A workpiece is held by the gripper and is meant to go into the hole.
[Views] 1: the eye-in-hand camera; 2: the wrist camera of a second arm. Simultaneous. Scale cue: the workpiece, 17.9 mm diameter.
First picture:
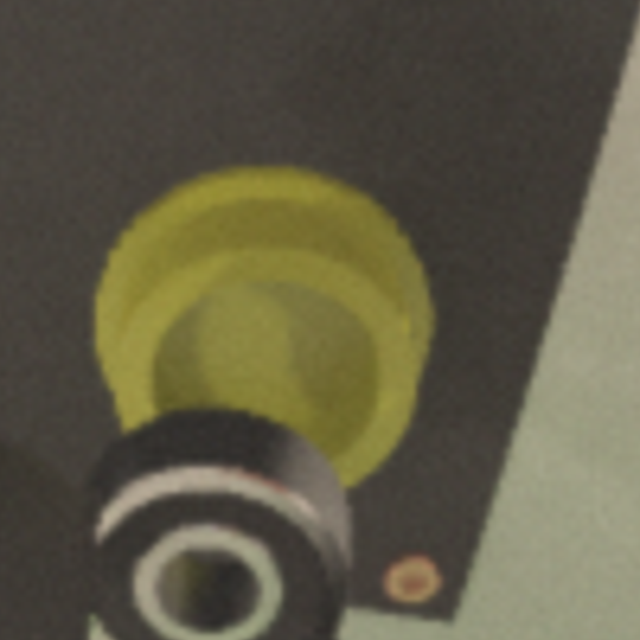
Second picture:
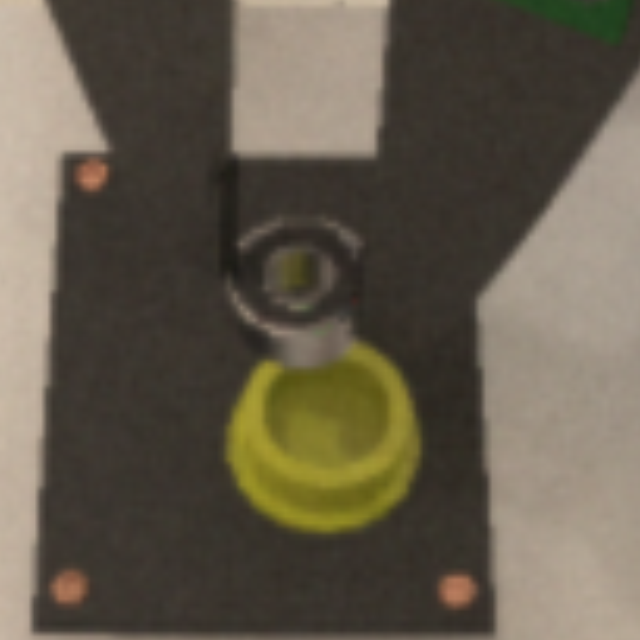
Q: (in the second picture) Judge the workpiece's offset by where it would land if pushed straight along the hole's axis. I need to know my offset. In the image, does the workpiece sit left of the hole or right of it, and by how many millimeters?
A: Left of it, 5 mm
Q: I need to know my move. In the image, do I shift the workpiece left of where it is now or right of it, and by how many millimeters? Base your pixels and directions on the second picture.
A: Right of it, 5 mm
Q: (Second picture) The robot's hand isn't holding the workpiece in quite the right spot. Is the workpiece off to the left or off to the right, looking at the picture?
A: It's off to the left.
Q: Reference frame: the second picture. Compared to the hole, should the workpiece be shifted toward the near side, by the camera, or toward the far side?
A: Toward the near side, 2 mm.
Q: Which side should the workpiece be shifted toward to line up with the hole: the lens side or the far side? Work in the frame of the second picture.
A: the lens side
